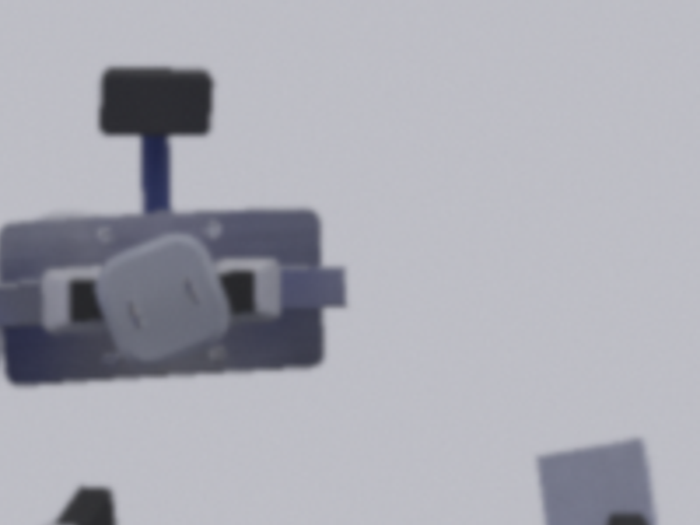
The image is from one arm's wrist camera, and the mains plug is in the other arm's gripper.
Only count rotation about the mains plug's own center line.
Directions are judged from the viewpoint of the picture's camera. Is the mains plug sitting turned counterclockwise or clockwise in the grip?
counterclockwise

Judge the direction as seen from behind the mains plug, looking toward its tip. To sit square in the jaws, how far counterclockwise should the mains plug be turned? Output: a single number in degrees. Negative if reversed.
18.7
